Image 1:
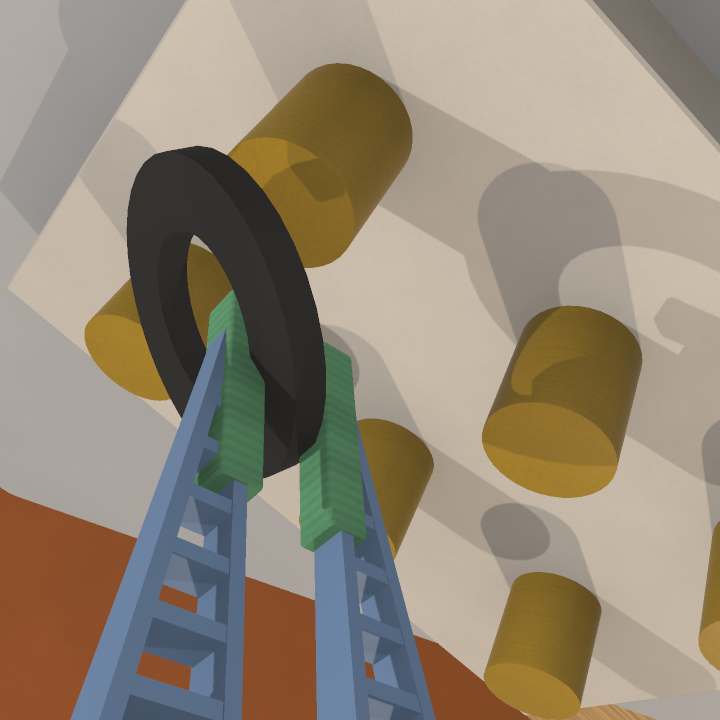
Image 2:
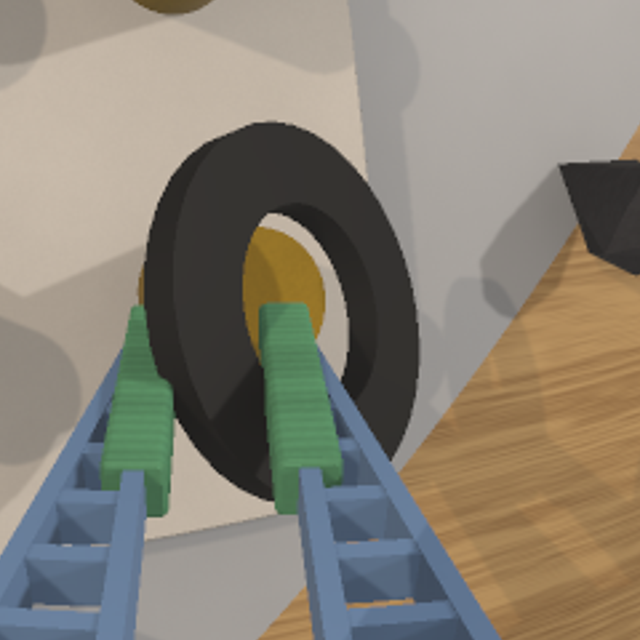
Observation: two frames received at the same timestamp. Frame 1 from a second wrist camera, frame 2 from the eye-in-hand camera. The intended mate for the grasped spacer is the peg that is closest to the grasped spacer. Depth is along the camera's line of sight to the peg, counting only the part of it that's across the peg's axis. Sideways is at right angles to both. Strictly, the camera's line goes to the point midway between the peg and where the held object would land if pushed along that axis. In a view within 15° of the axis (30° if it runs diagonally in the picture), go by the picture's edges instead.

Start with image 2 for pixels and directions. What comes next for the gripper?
Tilt the grasped spacer's back end 21 degrees down in the image and 25 degrees closer to the camera, pivoting on its leading end. Move the grasped spacer 4.4 mm farther from the camera. Then guide it straight on.
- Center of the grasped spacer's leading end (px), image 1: x=231, y=313
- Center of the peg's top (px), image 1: x=285, y=206
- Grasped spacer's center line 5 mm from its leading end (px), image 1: x=202, y=321
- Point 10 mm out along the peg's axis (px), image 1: x=258, y=238
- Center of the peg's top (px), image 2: x=253, y=305
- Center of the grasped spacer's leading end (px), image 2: x=285, y=314
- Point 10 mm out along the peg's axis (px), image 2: x=276, y=311
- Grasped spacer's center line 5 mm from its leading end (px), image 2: x=315, y=307
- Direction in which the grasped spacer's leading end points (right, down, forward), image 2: [-0.71, 0.30, 0.64]
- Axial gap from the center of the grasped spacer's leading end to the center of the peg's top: 24.1 mm
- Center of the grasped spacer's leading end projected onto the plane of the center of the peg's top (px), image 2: x=228, y=298
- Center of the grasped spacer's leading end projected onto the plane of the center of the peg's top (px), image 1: x=297, y=227
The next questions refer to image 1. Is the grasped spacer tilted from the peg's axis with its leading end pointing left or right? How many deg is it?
31 degrees right
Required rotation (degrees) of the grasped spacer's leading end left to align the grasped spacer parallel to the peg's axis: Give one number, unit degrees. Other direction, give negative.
31
